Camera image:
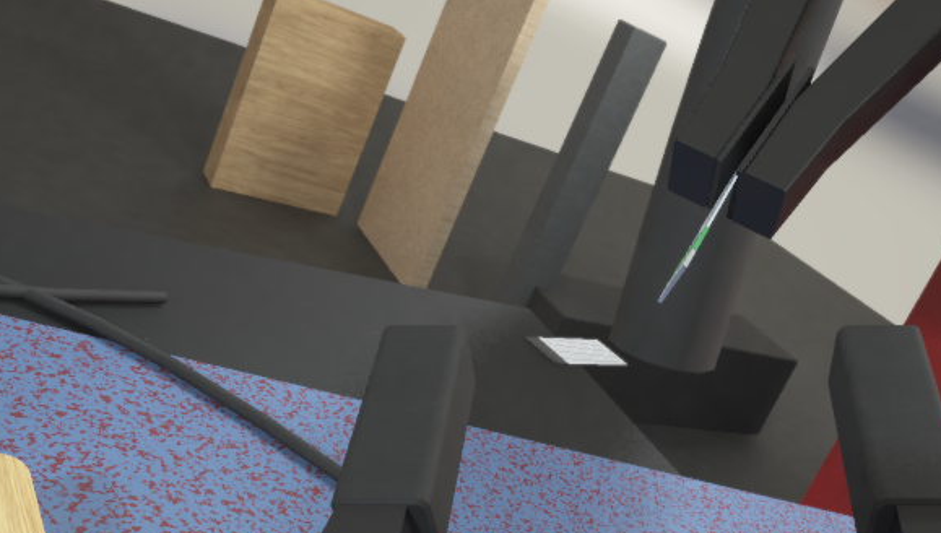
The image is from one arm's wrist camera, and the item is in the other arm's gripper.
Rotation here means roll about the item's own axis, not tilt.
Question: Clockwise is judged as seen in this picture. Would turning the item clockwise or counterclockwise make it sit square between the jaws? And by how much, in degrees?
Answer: 14° counterclockwise

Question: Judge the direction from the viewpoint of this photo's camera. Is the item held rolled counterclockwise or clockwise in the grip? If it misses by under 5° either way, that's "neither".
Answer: Clockwise
